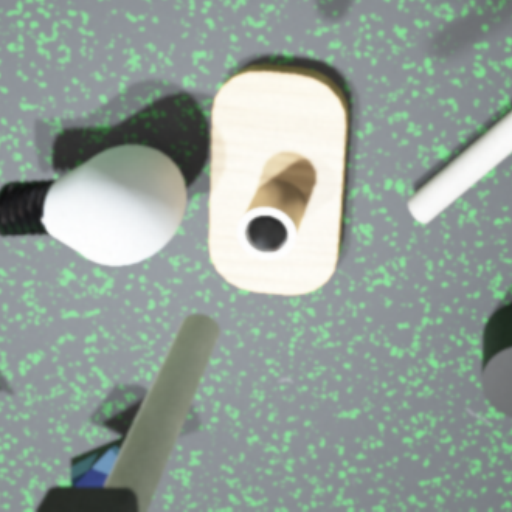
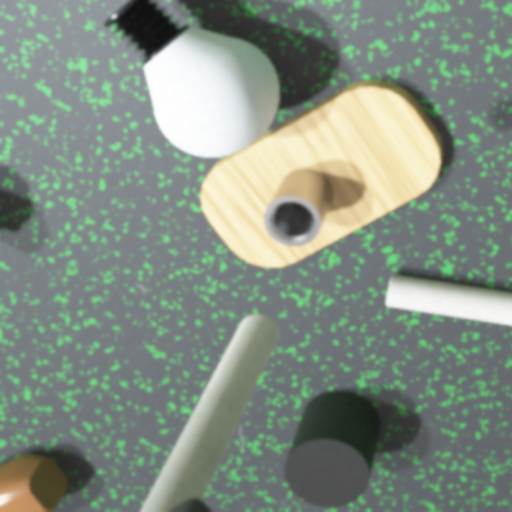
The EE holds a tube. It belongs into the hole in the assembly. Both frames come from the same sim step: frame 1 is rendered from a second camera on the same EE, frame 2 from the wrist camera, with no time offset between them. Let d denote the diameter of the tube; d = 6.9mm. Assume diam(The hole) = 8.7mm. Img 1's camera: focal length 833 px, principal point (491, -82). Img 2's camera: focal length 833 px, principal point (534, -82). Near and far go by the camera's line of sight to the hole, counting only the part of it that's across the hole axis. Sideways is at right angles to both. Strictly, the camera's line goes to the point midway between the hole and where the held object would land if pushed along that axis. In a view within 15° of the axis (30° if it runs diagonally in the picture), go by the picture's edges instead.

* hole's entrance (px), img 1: (266, 233)
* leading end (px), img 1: (200, 329)
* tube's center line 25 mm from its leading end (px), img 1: (140, 465)
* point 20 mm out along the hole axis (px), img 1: (239, 296)
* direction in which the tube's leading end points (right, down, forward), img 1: [0.01, -0.31, 0.95]
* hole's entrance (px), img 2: (292, 221)
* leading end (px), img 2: (260, 330)
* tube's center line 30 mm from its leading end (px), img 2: (176, 496)
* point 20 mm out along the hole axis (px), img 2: (262, 283)
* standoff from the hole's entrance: 39 mm
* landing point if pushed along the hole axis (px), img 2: (319, 200)
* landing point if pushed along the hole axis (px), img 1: (261, 200)

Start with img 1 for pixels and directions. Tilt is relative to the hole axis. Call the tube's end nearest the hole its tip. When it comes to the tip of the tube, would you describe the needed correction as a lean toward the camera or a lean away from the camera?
Away

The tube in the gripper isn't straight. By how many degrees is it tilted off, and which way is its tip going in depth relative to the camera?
4°, tip toward the camera

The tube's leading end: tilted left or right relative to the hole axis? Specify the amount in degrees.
left, 2°

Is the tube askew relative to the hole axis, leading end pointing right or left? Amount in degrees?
left, 2°

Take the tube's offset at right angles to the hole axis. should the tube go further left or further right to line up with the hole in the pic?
further right

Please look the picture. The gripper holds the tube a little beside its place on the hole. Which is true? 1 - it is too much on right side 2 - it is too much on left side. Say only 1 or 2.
2

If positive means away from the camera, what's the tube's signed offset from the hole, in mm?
-7 mm

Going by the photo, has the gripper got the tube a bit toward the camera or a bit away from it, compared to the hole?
A bit toward the camera, 7 mm.

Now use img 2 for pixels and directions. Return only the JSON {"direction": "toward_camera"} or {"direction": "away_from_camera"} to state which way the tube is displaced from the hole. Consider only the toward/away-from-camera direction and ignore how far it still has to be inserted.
{"direction": "toward_camera"}
